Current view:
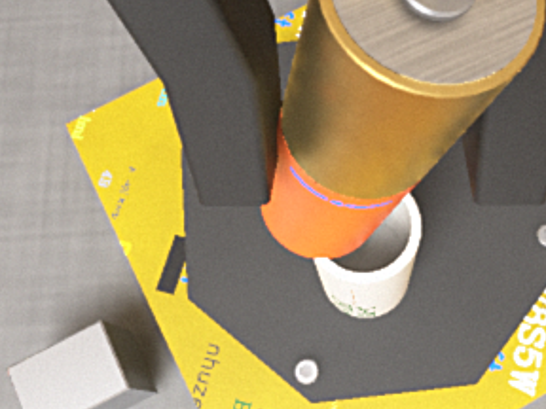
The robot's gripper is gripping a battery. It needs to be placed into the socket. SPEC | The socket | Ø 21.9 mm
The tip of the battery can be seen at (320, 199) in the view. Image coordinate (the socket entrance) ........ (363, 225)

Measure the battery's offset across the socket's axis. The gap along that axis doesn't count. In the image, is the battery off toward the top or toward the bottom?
Bottom
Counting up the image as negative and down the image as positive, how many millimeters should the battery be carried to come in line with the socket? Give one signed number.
-5.3 mm
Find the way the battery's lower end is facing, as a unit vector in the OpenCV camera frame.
[-0.18, 0.30, 0.94]
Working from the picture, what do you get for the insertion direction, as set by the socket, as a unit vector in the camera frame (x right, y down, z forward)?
[0.03, 0.31, 0.95]
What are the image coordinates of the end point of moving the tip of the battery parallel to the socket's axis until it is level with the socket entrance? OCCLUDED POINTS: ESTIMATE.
(331, 248)
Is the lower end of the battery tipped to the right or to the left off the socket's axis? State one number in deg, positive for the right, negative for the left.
-11.9
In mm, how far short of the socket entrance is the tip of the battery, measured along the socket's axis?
Hard to tell from nearly end-on: about 24 to 42 mm. A look from the side would settle it.
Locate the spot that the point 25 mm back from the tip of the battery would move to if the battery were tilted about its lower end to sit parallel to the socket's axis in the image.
(309, 151)
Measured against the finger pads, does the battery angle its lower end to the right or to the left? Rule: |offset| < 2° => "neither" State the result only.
left
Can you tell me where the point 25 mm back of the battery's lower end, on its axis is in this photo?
(345, 153)
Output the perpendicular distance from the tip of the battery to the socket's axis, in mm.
8.8 mm
